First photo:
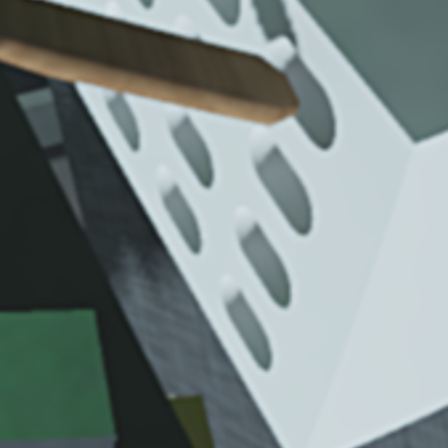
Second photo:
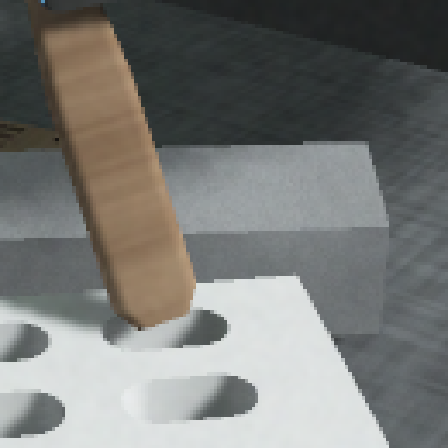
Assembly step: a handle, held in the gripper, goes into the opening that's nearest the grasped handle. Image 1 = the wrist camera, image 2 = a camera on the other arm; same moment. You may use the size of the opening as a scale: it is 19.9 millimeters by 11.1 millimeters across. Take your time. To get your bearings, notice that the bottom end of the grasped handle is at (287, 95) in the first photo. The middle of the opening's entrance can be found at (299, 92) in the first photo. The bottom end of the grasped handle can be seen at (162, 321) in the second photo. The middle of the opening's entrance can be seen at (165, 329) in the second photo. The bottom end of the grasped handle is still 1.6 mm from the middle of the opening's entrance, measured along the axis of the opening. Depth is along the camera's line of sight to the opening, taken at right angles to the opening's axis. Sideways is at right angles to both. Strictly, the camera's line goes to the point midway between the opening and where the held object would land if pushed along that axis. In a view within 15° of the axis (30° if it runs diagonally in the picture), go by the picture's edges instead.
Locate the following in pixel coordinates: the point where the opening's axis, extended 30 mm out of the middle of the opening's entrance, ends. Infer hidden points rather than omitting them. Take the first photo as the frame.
(101, 152)
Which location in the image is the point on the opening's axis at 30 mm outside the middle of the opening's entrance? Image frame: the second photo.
(168, 152)
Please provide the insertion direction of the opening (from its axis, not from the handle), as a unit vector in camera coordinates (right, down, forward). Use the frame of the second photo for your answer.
[-0.03, 0.90, 0.43]
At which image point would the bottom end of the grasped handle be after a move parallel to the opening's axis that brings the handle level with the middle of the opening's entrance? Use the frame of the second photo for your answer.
(162, 330)
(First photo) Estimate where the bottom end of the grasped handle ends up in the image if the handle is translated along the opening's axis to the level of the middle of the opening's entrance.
(297, 91)
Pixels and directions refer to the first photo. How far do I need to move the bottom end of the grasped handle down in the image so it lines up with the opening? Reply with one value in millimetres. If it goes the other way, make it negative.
0.1
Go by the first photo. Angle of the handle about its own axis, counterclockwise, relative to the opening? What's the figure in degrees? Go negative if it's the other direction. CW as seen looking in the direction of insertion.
4
